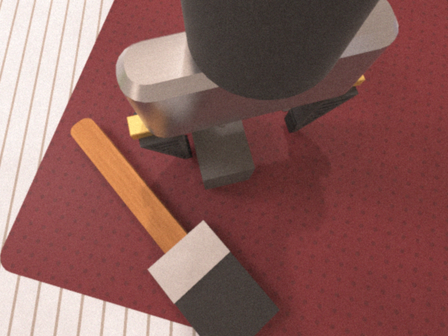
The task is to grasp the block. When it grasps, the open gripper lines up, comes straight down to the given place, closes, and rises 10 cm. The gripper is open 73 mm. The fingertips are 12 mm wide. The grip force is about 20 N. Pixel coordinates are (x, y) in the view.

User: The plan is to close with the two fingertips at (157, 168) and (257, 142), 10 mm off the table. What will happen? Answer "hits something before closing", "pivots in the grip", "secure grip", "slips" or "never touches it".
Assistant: secure grip
